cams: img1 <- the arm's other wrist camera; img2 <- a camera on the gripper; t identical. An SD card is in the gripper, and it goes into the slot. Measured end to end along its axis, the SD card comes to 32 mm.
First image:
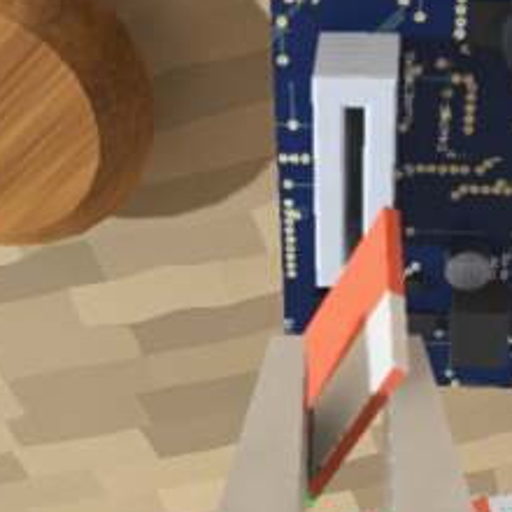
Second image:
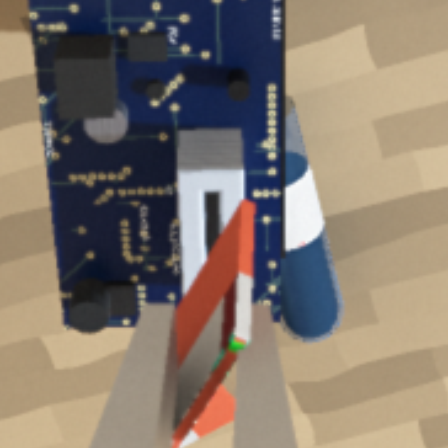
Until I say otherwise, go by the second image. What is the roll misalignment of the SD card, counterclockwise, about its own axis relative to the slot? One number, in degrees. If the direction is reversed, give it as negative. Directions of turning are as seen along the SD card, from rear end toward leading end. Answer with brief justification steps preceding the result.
Across its leading end, its midline runs from [208, 255] to [220, 260]
Matched to the slot, that would run from [207, 257] to [220, 257]
So it's rolled about 27° clockwise
Answer: -27
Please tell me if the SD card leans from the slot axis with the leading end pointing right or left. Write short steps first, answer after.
Leading end at [214, 257]
30 mm back along its center line: [203, 389]
If it were straight, that would be at [215, 387]
The difference has a component of 11.8 px left
At about 7.46 px/mm, that's 11.8 / 7.46 = 1.6 mm
Its rear end leans asin(1.6 / 30) = 3° that way, so its leading end points right
Answer: Right
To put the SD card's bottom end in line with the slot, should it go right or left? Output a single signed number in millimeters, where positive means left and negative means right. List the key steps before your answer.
Leading end at [214, 257], slot at [212, 255]
Gap along the axis ≈ 10.2 mm
Pushed straight in, it lands at [213, 221]
Its miss has a component of 1.2 px right
Scale that way ≈ 6.07 px/mm
Offset = 1.2 / 6.07 = 0.2 mm
Answer: +0.2
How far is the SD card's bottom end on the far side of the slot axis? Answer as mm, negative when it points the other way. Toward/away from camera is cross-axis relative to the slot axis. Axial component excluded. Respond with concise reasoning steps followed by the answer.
The second image: leading end at [214, 257], slot at [212, 255]
The first image: leading end at [348, 276], slot at [354, 191]
Let g be the gap along the axis, d the offset away from the second image's camera, and s the offset to the right in the second image
s ≈ 0.2 mm
In the second image it looks 0.4 mm out along the axis: 0.58 g + 0.82 d = 0.4
In the first image it looks 11.1 mm out along the axis: 0.52 g - 0.85 d + 0.04 s = 11.1
Solving: g = 10.3 mm, d = -6.8 mm
Answer: -6.8
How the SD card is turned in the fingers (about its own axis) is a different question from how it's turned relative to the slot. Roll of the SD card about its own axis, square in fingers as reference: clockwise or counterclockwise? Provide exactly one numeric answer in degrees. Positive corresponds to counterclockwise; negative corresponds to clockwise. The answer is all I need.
-27
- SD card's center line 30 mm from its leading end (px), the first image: [348, 429]
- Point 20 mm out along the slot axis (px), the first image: [346, 278]
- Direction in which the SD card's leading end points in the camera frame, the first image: [0.00, -0.66, 0.75]
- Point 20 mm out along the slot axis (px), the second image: [213, 331]
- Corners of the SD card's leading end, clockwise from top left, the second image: [242, 197], [254, 202], [187, 314], [175, 309]
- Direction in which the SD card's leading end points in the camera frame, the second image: [0.00, -0.49, 0.87]
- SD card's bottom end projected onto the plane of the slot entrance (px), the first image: [351, 233]
